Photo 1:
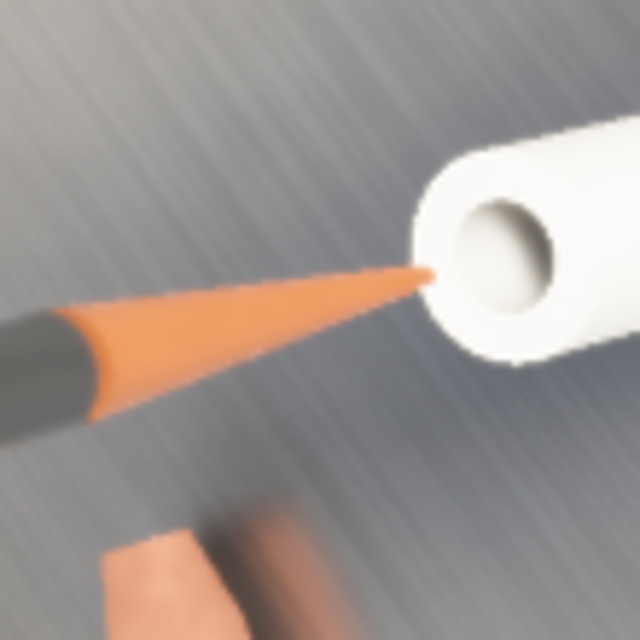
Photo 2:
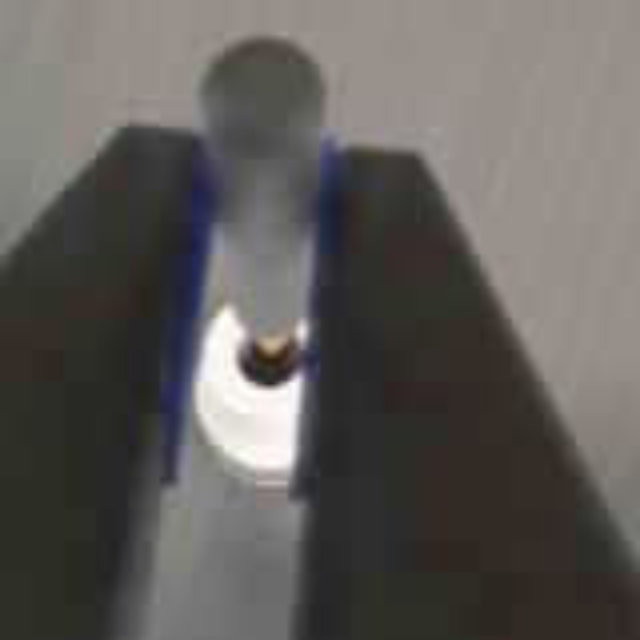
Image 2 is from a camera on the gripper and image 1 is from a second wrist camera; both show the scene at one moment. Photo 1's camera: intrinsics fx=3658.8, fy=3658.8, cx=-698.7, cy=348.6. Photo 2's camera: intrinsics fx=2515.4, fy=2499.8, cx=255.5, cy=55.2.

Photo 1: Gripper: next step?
It's lined up and straight, so guide it straight in.
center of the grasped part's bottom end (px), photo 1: (426, 274)
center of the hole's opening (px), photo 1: (504, 256)
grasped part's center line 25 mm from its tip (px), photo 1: (69, 367)
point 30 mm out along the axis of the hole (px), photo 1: (86, 364)
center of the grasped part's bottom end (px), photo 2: (270, 346)
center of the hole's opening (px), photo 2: (269, 354)
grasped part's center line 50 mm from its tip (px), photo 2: (268, 246)
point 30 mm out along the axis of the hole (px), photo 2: (267, 305)
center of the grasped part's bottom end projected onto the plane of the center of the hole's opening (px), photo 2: (271, 355)
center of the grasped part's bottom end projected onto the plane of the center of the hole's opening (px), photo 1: (506, 254)
